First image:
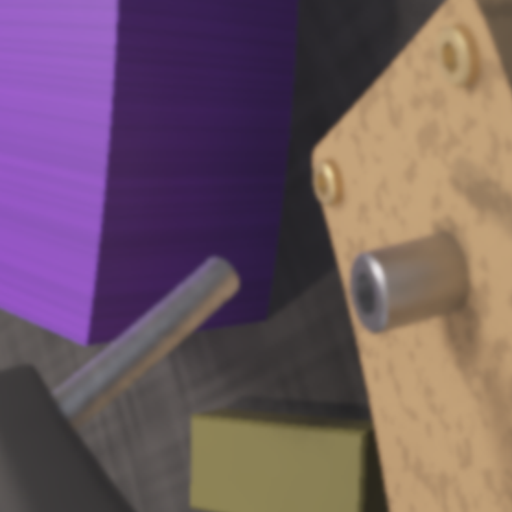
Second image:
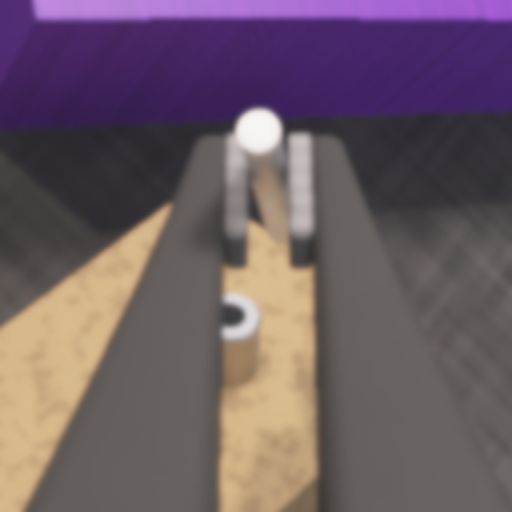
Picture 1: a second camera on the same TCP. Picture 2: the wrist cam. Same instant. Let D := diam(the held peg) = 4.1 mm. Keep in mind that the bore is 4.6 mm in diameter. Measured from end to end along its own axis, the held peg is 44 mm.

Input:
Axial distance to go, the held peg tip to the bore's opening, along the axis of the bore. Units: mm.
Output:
17.0 mm
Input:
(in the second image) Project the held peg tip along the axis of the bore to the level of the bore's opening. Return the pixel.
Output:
x=276, y=313
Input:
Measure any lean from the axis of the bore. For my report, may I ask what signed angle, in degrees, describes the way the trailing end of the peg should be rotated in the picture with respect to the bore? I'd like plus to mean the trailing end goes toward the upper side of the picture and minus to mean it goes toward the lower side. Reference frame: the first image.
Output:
+24°
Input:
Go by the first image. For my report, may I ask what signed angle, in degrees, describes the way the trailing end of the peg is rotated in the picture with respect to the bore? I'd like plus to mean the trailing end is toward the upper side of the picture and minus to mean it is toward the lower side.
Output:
-24°
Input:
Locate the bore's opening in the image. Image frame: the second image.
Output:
x=230, y=315
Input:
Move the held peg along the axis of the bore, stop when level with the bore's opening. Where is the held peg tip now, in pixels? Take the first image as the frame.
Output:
x=370, y=239
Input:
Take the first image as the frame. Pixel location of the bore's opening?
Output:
x=365, y=294
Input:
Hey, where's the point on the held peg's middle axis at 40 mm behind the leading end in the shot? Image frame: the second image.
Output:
x=261, y=142
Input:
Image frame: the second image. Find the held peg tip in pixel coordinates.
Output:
x=282, y=229
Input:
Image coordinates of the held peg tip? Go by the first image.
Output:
x=222, y=275
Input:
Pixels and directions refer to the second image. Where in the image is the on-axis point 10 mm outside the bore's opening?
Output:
x=231, y=267
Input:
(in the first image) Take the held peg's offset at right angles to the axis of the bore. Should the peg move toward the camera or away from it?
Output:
away
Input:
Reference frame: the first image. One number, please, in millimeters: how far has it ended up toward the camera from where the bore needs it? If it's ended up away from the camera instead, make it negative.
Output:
+3.8 mm
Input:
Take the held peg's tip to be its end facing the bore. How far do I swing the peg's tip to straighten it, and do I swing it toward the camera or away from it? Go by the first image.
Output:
21°, toward the camera
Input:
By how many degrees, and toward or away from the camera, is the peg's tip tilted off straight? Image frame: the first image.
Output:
21 degrees, away from the camera.
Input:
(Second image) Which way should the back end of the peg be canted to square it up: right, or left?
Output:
It should be canted right.
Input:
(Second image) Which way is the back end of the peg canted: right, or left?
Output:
It's canted left.
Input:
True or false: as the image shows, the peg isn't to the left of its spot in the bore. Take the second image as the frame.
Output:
True
